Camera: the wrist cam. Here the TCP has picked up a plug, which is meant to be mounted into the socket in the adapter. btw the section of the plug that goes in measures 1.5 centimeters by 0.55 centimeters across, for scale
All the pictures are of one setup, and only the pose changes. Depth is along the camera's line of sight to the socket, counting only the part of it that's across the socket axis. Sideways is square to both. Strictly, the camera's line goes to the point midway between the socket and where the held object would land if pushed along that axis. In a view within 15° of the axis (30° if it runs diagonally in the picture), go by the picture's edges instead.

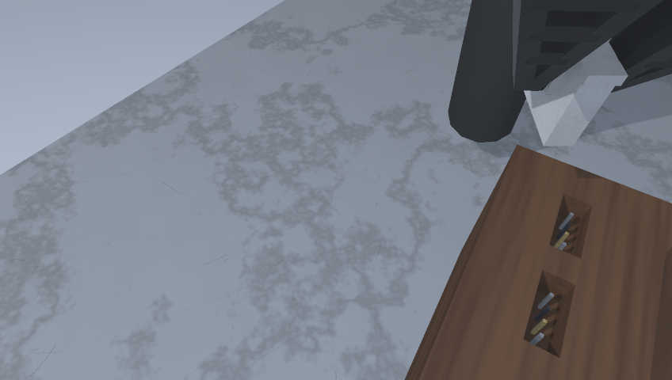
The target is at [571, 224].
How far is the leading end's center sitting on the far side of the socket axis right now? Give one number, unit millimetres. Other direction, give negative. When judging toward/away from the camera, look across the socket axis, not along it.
4.2

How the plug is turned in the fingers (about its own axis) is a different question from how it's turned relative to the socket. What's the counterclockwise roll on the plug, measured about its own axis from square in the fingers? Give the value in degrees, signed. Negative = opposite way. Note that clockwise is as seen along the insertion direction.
2.3
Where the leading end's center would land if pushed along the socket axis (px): [513, 176]
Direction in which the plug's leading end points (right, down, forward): [0.00, 0.57, 0.82]

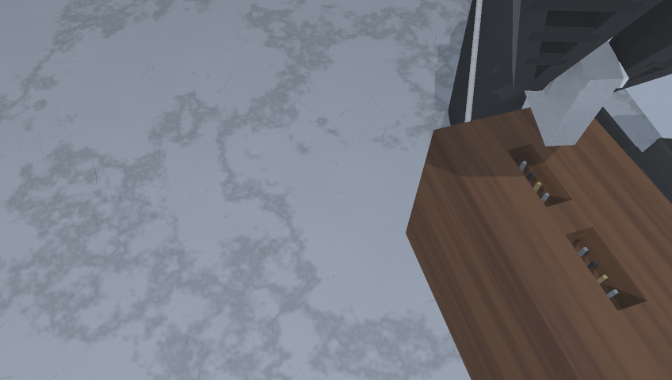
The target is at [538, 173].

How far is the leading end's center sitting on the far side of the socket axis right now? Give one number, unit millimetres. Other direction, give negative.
3.4

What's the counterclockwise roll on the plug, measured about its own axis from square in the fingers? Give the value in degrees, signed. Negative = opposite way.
4.6
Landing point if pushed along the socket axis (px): [525, 154]
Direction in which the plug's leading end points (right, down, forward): [0.03, 0.53, 0.85]

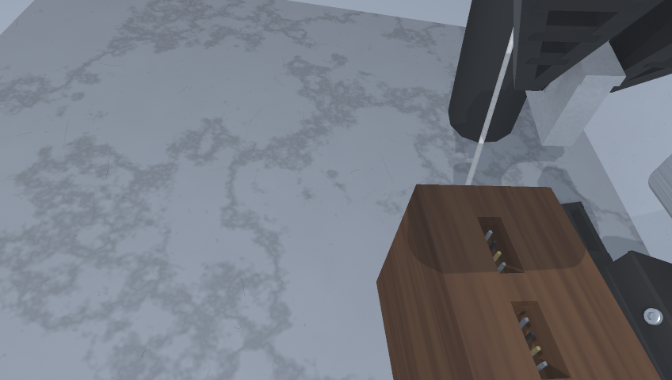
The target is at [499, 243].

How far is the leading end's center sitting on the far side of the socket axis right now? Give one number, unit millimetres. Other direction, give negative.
7.8

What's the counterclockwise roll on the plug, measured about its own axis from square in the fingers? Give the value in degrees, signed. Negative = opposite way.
0.0
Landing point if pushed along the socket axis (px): [487, 209]
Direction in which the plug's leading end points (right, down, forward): [0.00, 0.57, 0.82]

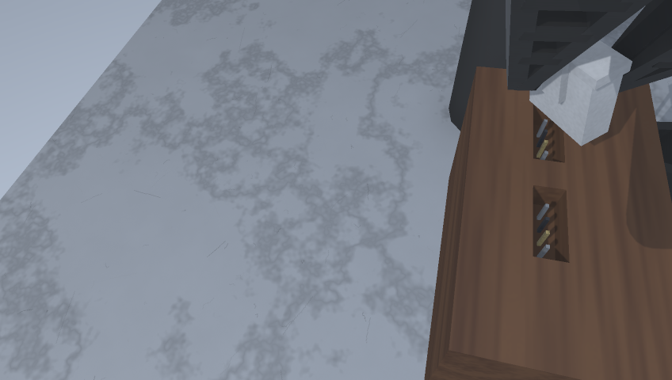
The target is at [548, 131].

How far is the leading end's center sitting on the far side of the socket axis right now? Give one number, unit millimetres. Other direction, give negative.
-2.1

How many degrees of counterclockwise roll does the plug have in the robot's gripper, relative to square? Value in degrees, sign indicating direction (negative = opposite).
24.6
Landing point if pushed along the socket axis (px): [552, 141]
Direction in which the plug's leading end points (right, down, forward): [0.33, 0.53, 0.78]

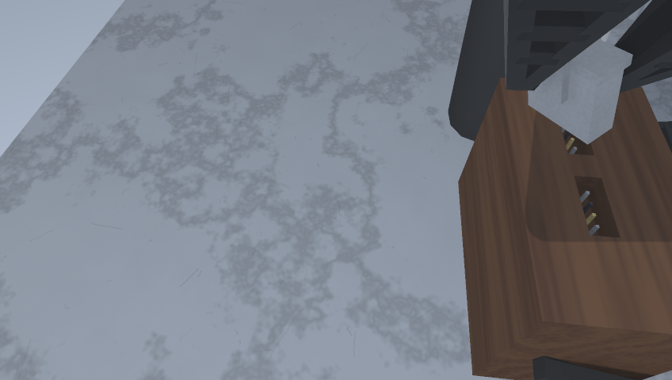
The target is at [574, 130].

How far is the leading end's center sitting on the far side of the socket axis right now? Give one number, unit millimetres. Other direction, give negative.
-19.4

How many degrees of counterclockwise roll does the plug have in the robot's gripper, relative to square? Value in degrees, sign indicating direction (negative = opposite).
30.3
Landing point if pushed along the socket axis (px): [531, 173]
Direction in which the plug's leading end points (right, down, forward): [0.36, 0.55, 0.76]

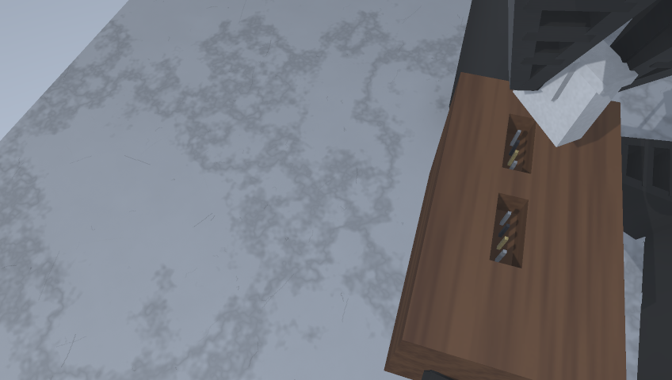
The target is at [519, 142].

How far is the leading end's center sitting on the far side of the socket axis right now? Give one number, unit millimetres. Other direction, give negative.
-1.9

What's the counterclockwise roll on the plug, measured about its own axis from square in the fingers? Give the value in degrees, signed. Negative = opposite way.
23.2
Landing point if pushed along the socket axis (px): [522, 151]
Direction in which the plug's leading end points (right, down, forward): [0.03, 0.49, 0.87]

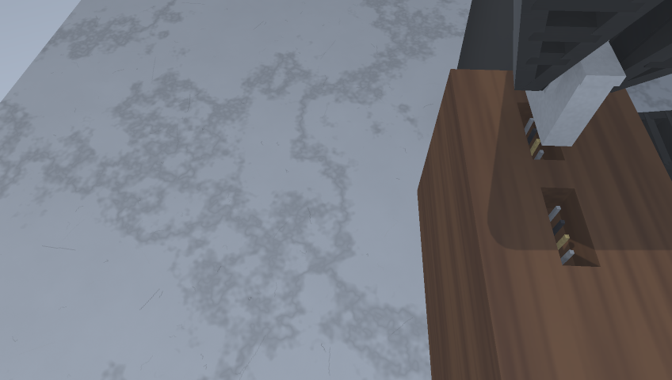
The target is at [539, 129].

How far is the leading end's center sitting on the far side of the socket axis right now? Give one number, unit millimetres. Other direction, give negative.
0.0

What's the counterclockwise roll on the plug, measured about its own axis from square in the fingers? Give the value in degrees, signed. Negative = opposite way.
0.0
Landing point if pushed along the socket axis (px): [539, 129]
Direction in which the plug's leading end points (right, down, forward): [0.00, 0.57, 0.82]

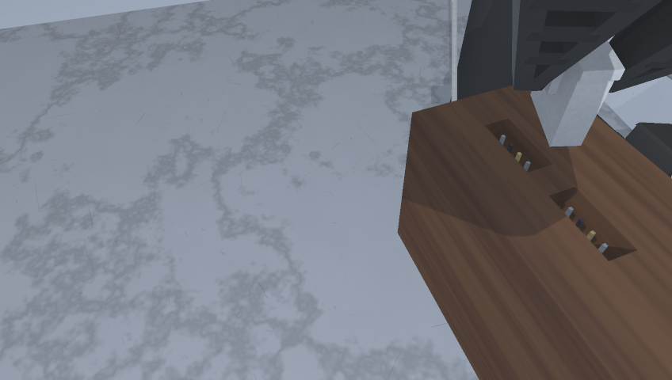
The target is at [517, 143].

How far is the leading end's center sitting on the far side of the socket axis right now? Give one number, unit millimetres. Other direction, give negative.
-0.2

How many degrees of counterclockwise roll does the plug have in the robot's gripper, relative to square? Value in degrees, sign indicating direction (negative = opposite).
0.0
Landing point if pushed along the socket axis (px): [539, 151]
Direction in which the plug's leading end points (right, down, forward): [0.09, 0.62, 0.78]
